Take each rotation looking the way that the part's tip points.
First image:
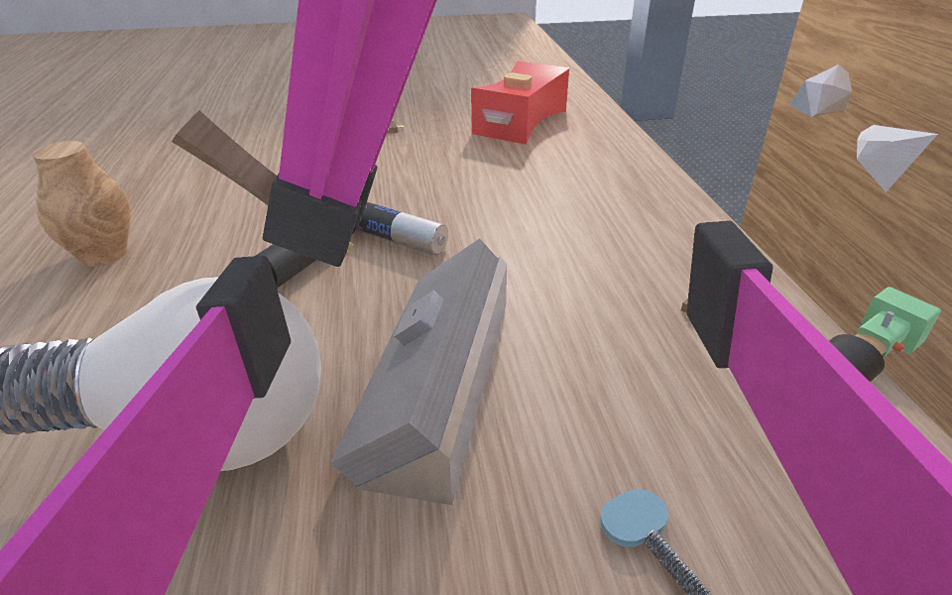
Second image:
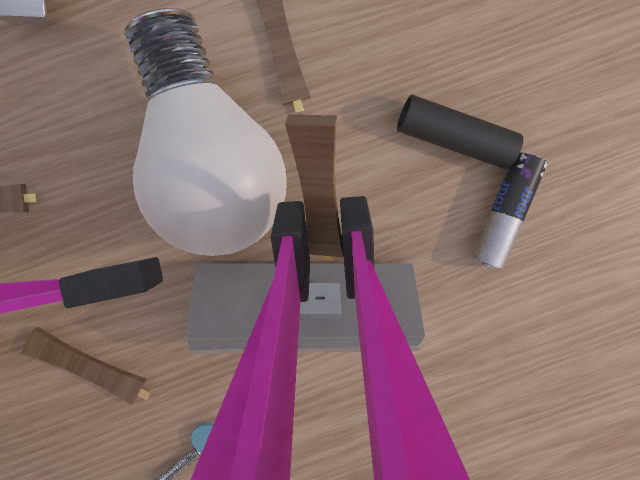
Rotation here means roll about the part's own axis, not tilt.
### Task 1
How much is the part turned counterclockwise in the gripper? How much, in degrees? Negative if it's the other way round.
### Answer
-10
